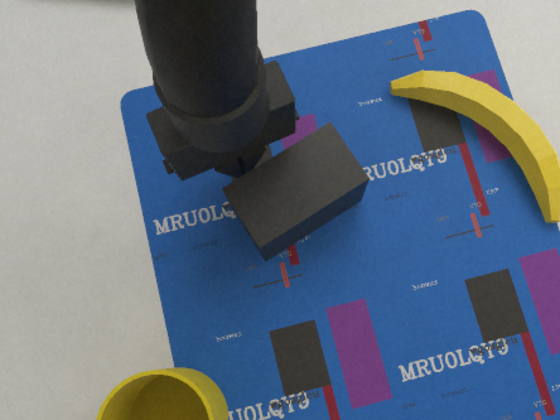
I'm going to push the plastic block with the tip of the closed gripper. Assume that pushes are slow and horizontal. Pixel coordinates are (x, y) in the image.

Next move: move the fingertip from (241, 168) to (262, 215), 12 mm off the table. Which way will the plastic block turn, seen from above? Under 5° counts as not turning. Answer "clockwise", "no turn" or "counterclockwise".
counterclockwise

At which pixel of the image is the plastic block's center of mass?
(296, 195)
